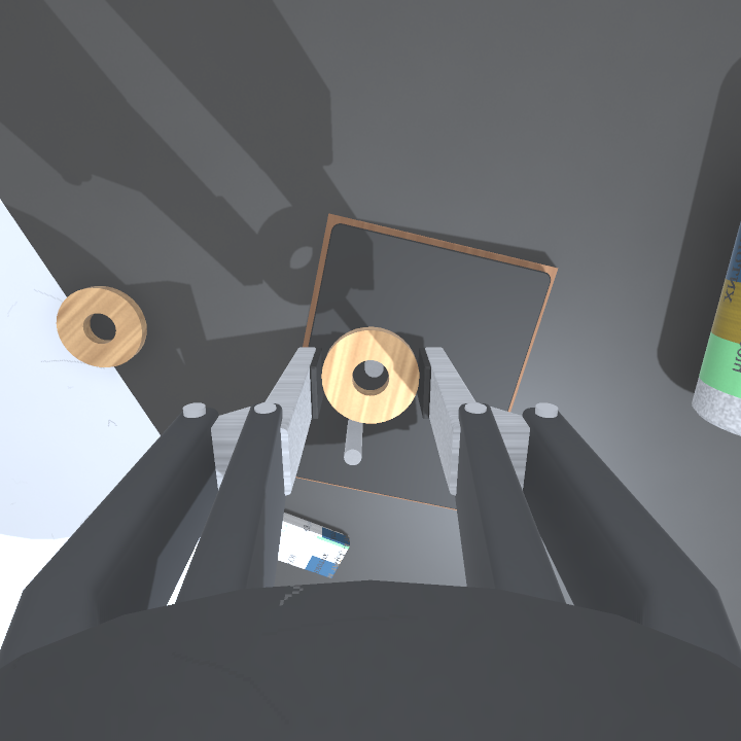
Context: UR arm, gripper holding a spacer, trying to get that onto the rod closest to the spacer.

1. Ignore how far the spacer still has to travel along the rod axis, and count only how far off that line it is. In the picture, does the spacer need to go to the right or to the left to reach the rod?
It needs to go to the right.
